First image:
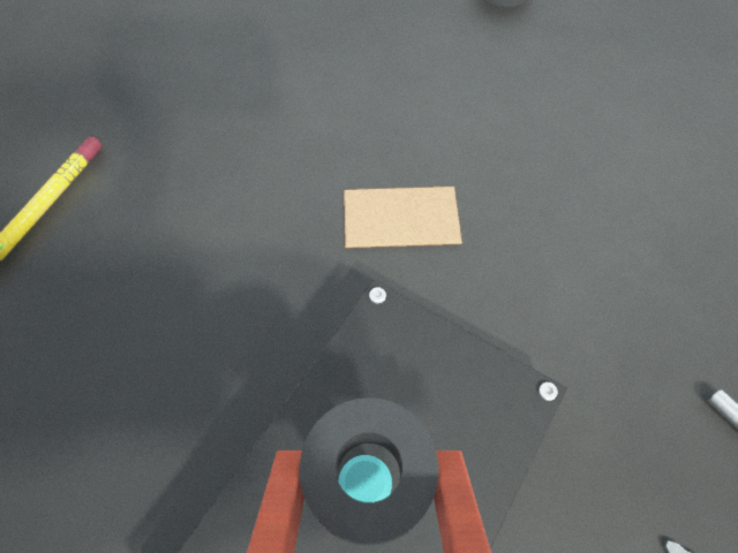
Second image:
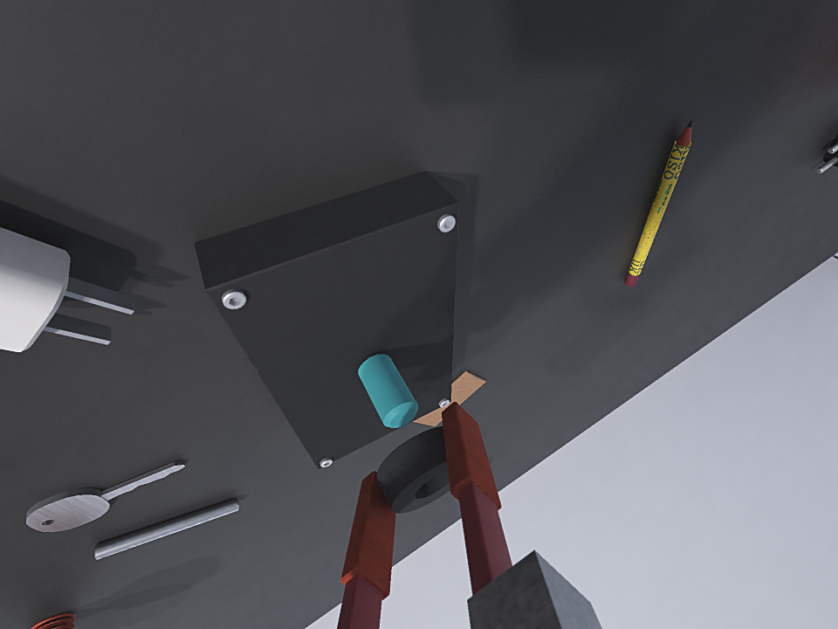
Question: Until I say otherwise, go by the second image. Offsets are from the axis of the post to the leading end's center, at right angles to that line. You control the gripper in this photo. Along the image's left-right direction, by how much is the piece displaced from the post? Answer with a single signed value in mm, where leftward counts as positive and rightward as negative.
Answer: +1.3 mm
